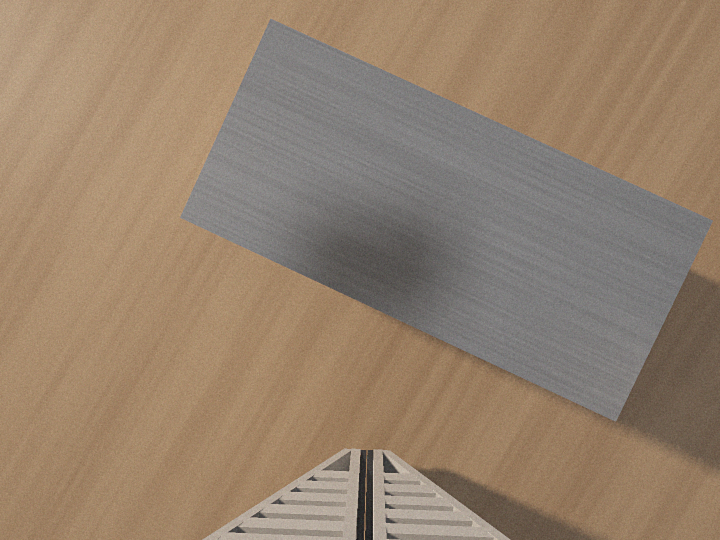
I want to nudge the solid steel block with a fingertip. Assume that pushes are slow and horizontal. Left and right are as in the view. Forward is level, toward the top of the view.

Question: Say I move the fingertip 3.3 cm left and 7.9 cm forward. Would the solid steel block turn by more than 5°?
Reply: Yes.
